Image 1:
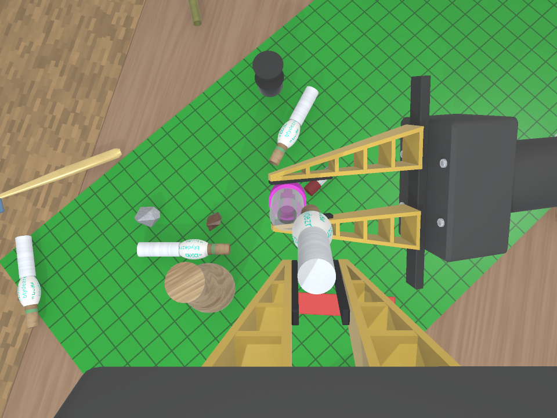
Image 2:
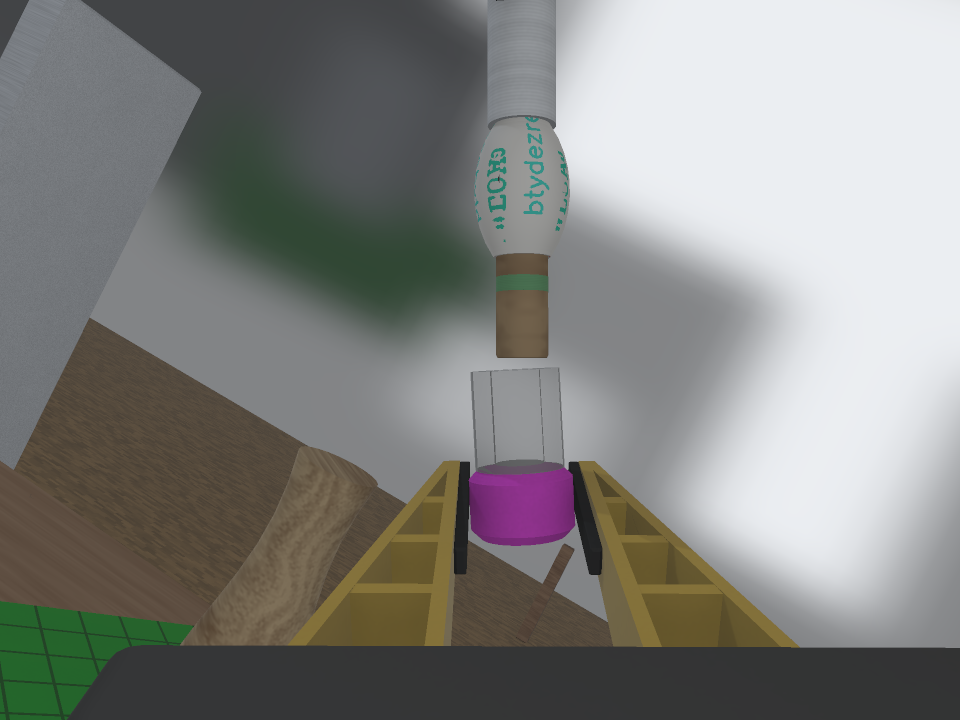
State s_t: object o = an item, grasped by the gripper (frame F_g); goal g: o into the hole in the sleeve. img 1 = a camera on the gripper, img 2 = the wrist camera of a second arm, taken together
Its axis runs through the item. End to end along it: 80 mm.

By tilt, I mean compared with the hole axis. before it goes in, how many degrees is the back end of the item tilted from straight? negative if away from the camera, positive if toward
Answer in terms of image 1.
+3°

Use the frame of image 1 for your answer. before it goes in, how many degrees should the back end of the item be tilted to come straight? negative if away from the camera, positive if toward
-3°

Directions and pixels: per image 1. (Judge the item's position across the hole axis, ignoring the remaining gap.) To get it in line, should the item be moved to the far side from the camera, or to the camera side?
To the far side from the camera, 1.0 mm.

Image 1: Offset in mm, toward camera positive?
1.0 mm

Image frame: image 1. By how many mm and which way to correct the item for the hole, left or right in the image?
11.9 mm left
